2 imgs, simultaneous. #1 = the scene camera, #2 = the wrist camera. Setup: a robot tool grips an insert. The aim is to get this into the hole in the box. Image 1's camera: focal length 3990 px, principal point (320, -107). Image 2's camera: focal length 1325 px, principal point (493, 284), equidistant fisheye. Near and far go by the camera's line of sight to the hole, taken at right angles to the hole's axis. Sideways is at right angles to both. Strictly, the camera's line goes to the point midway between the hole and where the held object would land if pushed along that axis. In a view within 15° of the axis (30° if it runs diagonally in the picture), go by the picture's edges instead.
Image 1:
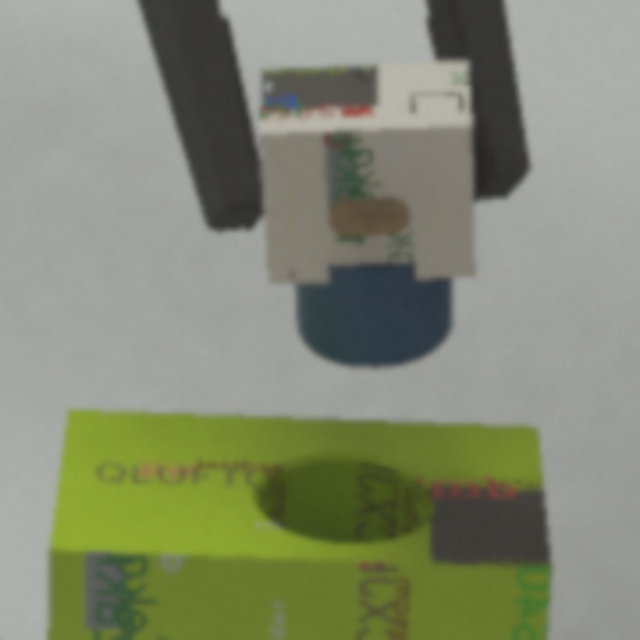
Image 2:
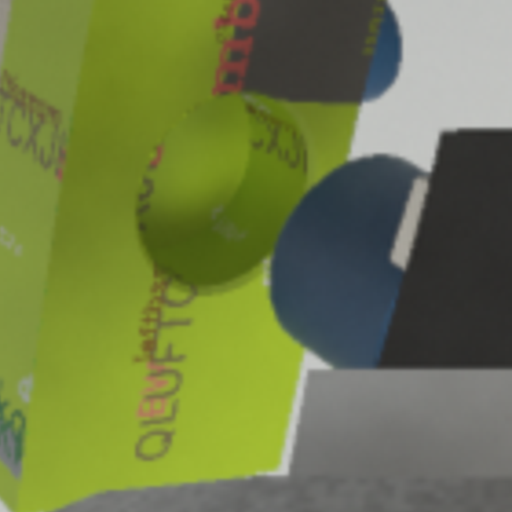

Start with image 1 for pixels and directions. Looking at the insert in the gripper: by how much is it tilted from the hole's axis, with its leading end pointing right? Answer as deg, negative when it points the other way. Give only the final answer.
5
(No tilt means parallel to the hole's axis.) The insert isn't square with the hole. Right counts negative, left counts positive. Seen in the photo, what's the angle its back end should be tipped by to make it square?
-5°
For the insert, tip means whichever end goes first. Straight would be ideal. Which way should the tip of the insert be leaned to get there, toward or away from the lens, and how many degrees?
Toward the lens, 5°
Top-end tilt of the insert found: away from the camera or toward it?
The top end is tilted 5° toward the camera.
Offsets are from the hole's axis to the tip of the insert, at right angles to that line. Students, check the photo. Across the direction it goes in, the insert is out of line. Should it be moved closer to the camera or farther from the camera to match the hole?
Closer
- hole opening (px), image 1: (346, 497)
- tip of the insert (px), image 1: (375, 328)
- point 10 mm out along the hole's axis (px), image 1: (348, 441)
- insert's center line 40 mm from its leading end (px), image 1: (365, 105)
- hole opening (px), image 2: (230, 193)
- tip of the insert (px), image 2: (345, 246)
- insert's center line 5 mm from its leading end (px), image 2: (374, 265)
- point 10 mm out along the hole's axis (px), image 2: (273, 219)
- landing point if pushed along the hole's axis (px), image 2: (213, 169)
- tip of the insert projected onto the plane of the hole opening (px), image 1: (367, 487)
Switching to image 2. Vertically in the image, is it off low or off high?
High
